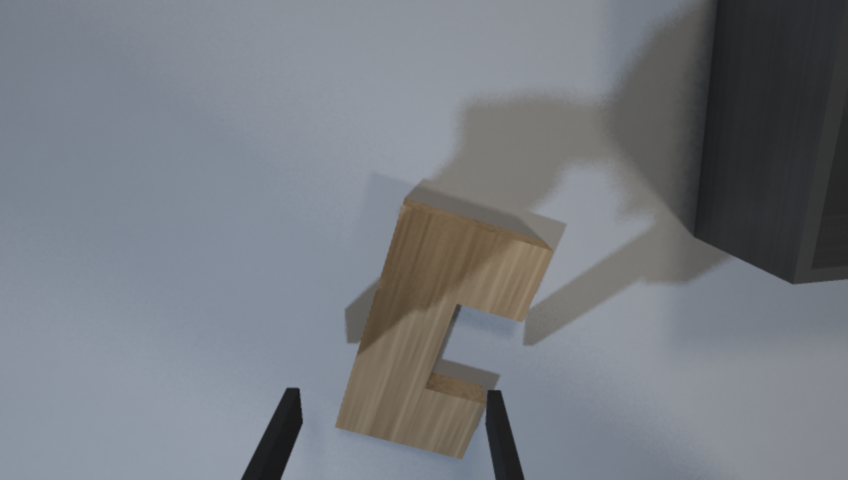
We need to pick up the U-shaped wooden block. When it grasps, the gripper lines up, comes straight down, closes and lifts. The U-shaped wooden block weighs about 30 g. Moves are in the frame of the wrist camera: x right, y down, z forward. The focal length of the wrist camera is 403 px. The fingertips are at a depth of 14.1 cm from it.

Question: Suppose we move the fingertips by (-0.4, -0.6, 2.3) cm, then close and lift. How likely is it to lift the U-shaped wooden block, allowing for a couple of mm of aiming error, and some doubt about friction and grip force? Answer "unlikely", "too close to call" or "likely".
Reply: too close to call

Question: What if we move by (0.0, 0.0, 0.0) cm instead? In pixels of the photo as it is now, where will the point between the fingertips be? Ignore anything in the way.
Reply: (394, 404)
